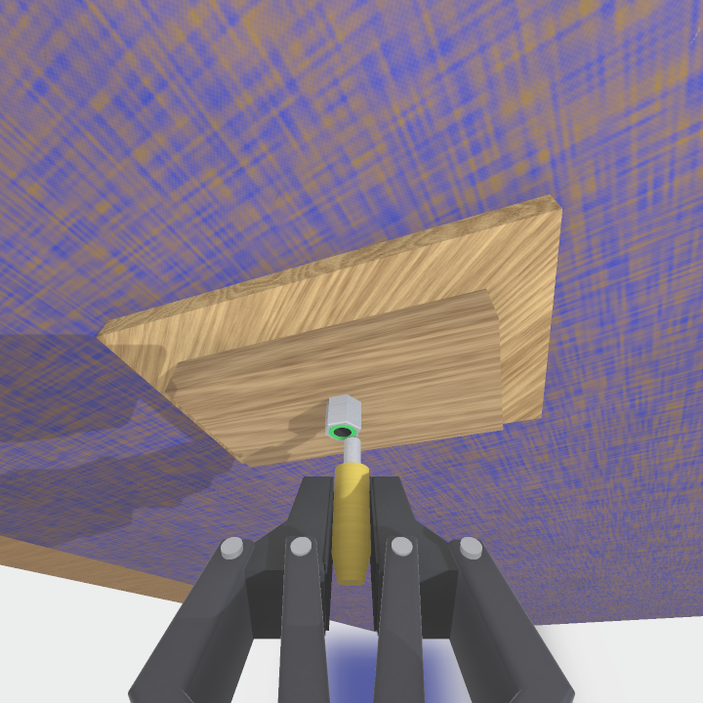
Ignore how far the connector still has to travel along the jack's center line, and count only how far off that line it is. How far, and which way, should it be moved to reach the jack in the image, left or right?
3 mm left

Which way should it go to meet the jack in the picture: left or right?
Left

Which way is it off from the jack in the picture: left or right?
Right

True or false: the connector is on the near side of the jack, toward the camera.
False

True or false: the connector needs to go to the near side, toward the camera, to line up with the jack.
True

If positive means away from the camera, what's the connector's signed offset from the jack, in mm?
+4 mm
